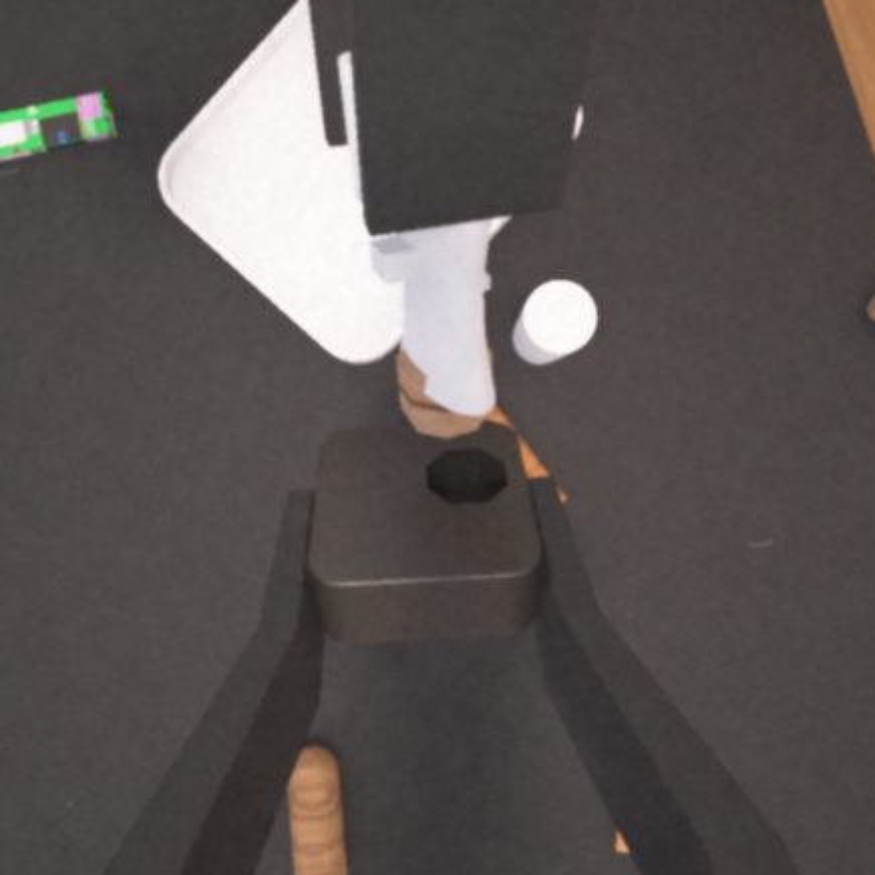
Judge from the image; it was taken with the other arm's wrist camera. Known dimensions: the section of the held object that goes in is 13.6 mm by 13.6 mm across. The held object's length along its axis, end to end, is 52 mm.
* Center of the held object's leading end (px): (447, 414)
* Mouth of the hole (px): (466, 475)
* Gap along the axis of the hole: 14 mm
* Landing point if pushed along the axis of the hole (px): (448, 476)

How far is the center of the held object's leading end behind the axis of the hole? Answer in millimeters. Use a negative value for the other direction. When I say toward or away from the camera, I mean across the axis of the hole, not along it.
0

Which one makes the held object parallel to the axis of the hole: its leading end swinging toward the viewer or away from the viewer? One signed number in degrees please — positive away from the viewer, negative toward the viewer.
4

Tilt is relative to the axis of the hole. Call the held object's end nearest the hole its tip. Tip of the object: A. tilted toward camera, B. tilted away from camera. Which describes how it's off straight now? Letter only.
A

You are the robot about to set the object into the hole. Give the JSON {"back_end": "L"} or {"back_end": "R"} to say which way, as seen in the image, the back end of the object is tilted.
{"back_end": "L"}
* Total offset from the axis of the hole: 3 mm
